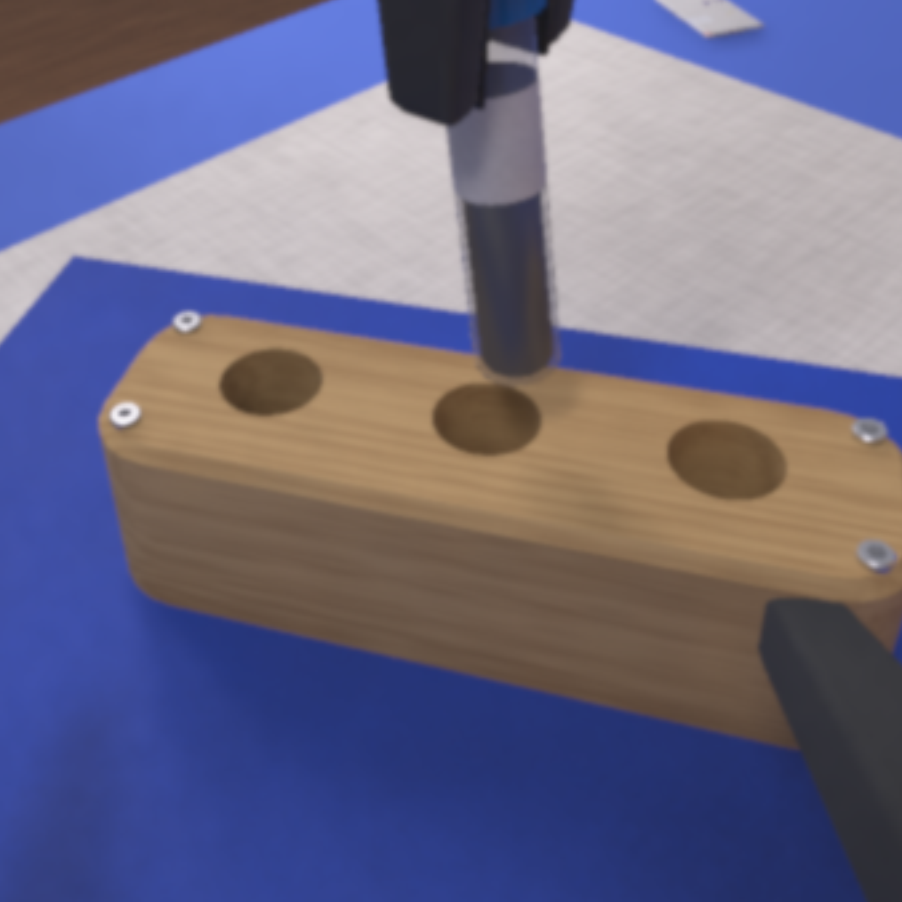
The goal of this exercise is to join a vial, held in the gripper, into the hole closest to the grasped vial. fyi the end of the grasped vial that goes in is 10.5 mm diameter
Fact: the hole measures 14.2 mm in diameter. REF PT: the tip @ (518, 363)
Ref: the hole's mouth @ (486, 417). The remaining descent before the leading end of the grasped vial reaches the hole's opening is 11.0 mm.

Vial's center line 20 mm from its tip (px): (503, 220)
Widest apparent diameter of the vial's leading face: 77 px
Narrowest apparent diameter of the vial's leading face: 44 px
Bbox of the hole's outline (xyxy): [432, 382, 542, 455]
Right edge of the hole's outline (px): (542, 420)
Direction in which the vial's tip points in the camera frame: [0.16, 0.86, 0.49]
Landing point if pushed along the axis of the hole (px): (515, 430)
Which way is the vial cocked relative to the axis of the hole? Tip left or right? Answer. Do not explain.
Right
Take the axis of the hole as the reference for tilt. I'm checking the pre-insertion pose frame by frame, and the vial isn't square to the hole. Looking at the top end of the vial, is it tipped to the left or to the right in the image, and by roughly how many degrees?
To the left, about 7°
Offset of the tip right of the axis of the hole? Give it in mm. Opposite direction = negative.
3.7
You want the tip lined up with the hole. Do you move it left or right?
Left
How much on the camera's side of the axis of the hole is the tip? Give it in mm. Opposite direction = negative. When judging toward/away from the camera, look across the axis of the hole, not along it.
2.1
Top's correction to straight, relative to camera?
4° toward the camera.
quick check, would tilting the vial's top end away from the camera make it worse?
yes
